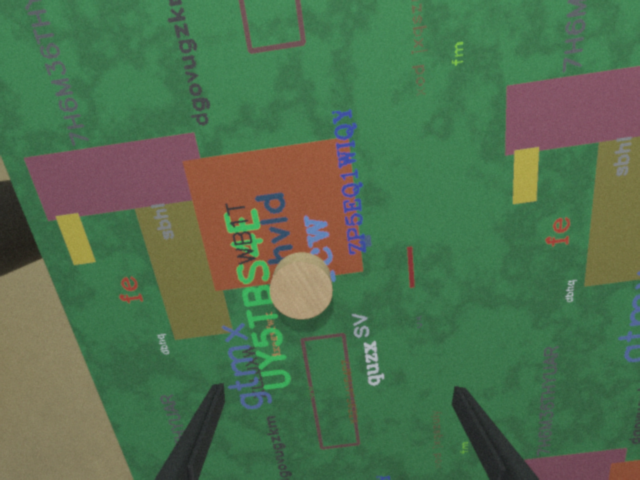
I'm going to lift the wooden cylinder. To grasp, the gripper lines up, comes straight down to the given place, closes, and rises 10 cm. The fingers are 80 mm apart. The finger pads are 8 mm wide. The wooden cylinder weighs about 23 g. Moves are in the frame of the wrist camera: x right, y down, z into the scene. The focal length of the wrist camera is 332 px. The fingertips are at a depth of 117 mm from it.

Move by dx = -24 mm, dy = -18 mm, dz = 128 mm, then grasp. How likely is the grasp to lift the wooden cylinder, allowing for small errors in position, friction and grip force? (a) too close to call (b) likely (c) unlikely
c

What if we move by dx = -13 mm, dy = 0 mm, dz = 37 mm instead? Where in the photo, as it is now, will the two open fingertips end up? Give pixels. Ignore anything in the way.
[220, 355] and [393, 357]

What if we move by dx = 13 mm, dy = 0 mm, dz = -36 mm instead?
[236, 460] and [564, 463]

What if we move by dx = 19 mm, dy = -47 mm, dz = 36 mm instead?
[288, 252] and [462, 256]

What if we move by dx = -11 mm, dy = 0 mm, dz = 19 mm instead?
[211, 370] and [407, 373]
